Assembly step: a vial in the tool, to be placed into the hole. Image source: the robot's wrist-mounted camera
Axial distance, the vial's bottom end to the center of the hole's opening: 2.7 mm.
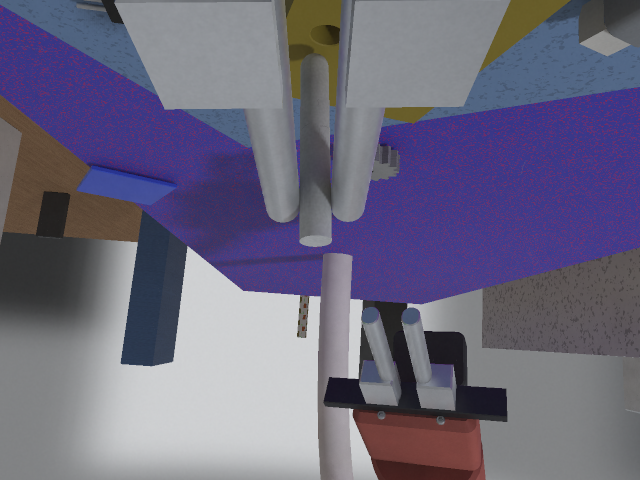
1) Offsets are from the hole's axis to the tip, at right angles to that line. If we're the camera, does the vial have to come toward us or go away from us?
toward us
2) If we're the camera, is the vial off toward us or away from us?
away from us
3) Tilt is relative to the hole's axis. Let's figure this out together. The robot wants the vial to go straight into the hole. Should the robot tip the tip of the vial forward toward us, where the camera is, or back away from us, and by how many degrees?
Forward toward us, 10.1 degrees.
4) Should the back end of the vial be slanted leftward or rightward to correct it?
It should be slanted leftward.
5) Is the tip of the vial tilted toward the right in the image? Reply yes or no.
no
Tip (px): (314, 56)
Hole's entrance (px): (327, 36)
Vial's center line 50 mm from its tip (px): (315, 214)
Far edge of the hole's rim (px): (326, 45)
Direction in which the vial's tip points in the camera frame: [-0.01, -0.93, 0.36]
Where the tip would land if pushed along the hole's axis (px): (315, 48)
